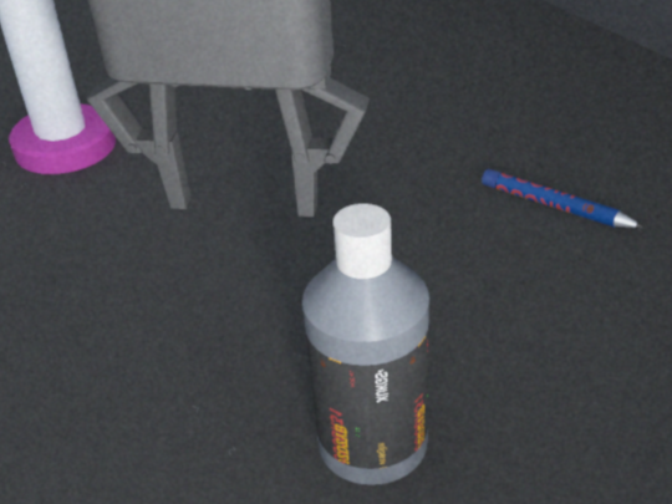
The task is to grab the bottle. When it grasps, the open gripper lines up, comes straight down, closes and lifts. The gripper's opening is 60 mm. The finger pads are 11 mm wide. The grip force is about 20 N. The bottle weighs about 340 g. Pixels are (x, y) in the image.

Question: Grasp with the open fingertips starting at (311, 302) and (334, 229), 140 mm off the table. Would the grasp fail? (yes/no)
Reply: yes
